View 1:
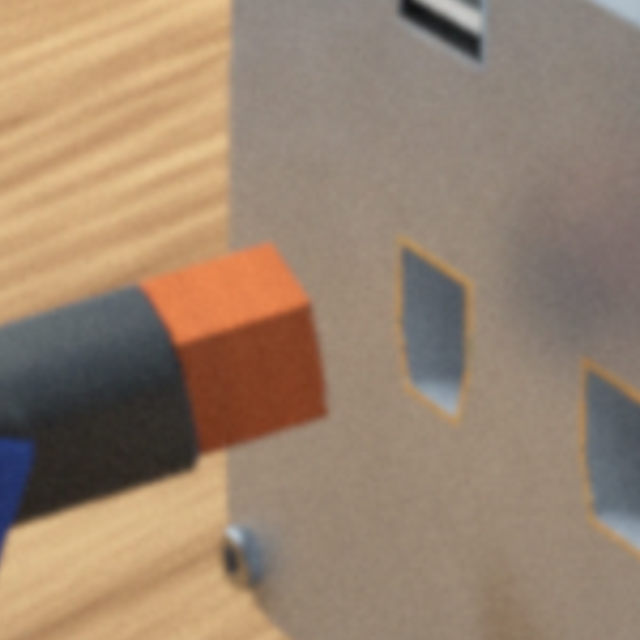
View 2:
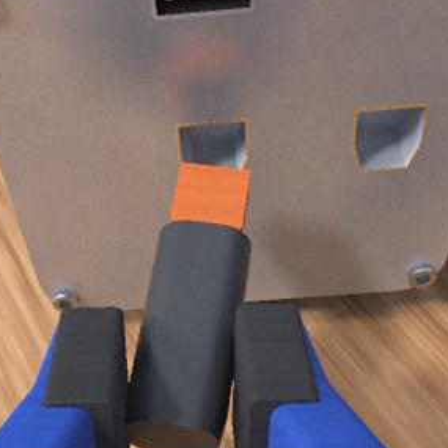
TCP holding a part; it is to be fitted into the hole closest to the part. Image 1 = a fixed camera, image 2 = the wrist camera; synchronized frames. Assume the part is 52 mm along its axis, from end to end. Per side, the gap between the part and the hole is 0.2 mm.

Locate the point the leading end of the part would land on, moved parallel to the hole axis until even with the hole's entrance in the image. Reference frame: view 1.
(433, 308)
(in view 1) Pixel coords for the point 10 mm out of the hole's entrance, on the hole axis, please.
(341, 351)
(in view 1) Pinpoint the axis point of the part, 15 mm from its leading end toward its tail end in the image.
(152, 381)
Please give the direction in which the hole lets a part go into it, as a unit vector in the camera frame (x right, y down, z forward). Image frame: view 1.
[0.84, -0.11, 0.54]
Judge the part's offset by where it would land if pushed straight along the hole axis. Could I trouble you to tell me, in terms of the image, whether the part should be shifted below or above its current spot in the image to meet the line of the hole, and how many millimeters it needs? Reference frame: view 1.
Below, 2.3 mm
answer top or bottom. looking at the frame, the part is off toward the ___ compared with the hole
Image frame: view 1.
top
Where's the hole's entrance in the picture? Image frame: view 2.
(213, 154)
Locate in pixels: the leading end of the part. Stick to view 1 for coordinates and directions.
(303, 333)
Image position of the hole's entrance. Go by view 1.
(433, 333)
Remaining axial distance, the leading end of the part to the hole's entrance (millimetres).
14.1 mm
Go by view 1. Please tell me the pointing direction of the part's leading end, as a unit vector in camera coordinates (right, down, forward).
[0.91, -0.26, 0.31]
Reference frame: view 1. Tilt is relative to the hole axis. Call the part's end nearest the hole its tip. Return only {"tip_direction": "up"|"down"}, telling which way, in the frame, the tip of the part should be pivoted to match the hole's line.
{"tip_direction": "down"}
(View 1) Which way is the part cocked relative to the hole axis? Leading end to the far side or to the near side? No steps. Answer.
near side
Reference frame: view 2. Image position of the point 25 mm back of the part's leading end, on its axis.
(196, 301)
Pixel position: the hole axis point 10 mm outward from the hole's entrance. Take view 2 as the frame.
(215, 185)
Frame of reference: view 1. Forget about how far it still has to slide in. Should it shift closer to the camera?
No
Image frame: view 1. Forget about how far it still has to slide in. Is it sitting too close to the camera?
Yes
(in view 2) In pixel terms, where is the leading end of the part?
(215, 189)
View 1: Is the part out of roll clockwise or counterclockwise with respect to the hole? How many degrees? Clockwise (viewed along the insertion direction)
5 degrees clockwise
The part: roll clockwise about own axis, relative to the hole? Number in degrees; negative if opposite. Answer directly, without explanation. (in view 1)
+5
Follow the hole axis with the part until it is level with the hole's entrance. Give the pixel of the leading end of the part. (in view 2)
(212, 143)
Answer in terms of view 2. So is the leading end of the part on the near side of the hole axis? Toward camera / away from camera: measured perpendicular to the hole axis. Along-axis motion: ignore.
yes
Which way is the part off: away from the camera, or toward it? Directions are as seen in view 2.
toward
